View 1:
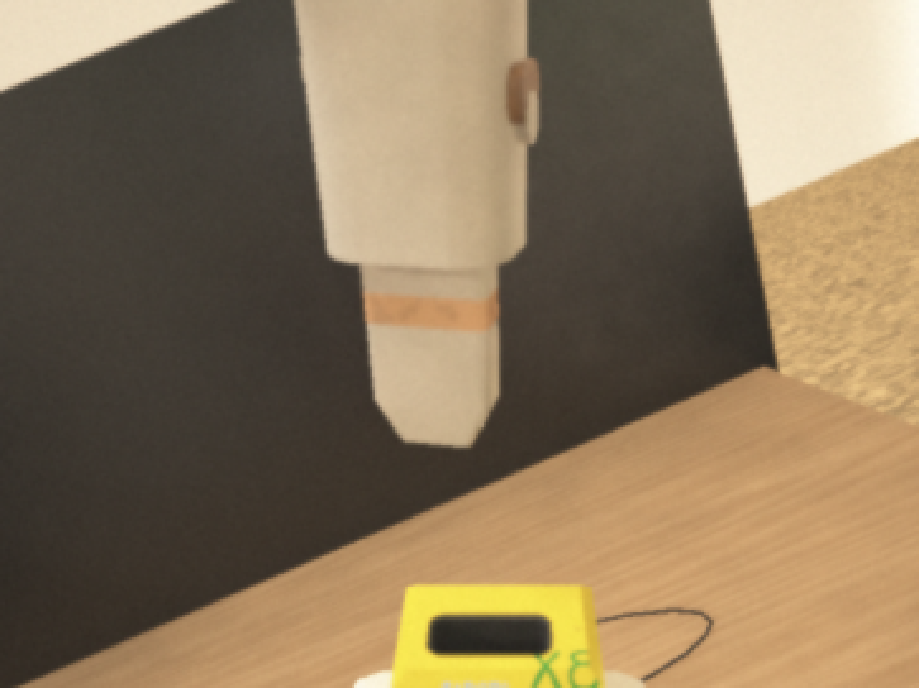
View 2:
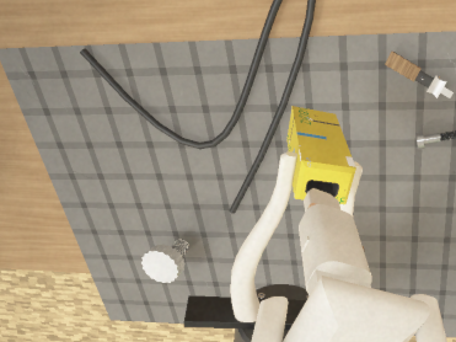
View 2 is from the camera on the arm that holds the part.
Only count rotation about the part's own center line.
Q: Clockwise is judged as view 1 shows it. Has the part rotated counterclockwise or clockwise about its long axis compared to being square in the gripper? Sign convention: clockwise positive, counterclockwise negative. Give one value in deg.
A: 28.2
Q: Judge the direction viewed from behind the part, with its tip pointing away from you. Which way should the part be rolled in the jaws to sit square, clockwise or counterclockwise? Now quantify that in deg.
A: Counterclockwise, 28.2°
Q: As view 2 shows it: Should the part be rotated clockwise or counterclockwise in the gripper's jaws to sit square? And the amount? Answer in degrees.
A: Counterclockwise, 28.2°
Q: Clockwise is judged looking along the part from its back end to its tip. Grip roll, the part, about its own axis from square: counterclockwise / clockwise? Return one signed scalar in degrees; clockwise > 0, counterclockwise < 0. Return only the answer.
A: 28.2
